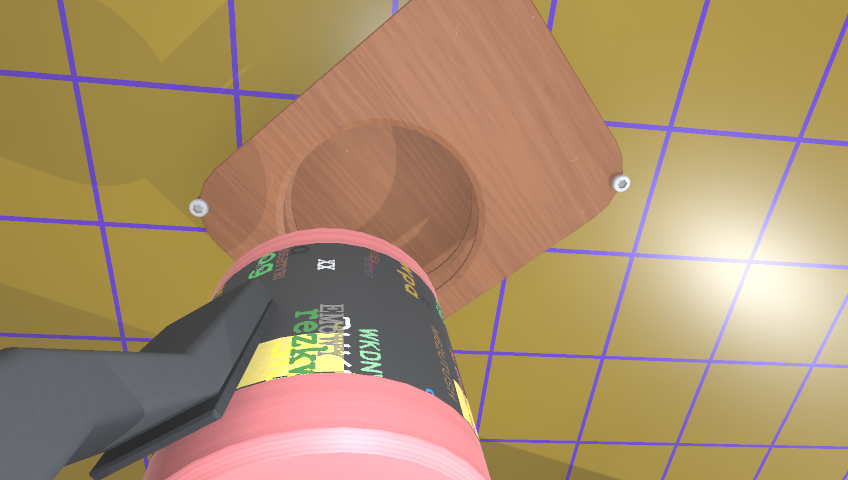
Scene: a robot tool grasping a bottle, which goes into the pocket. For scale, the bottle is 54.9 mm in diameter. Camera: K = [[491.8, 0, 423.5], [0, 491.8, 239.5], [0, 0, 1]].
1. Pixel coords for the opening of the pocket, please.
(382, 223)

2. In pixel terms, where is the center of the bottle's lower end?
(328, 323)

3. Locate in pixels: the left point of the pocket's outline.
(282, 210)

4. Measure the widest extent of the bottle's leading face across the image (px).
211 px

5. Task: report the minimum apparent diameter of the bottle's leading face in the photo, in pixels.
165 px

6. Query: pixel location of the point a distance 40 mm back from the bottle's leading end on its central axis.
(324, 465)

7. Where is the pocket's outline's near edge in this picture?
(396, 126)

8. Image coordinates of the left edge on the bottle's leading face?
(219, 318)

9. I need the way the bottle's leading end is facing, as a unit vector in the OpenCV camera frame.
[-0.15, -0.48, 0.86]

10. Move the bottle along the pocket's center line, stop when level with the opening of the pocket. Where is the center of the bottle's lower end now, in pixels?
(343, 250)

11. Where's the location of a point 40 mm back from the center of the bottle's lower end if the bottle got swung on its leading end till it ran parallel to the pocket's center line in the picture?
(302, 453)

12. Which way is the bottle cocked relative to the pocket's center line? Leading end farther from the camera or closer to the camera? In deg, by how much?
Closer, 4°

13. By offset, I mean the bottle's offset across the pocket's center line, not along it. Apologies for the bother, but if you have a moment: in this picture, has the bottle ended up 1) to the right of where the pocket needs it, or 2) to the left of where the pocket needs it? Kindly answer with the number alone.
2

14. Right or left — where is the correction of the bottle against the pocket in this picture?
Right

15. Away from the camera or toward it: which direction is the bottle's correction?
Toward the camera.

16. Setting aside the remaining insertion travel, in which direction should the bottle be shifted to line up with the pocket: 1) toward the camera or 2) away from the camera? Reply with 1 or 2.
1

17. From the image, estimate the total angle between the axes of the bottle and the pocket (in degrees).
7°
